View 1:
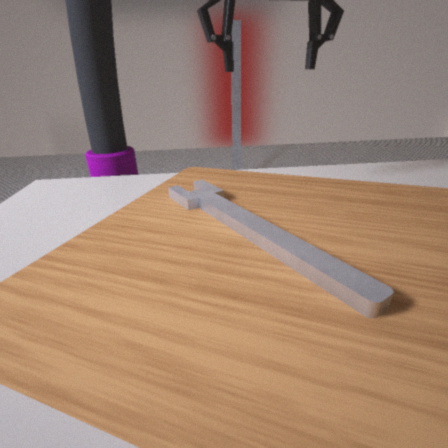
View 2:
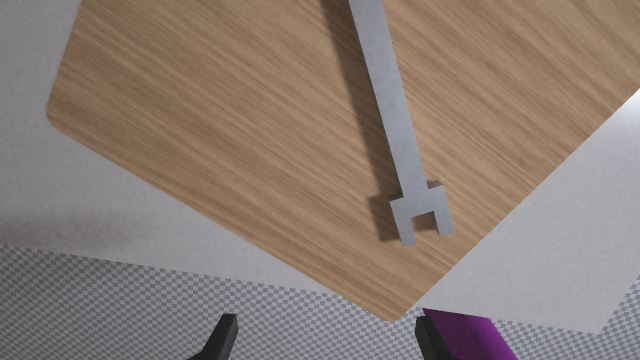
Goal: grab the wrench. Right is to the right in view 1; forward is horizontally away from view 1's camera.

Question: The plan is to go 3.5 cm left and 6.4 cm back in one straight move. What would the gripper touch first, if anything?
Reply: Nothing
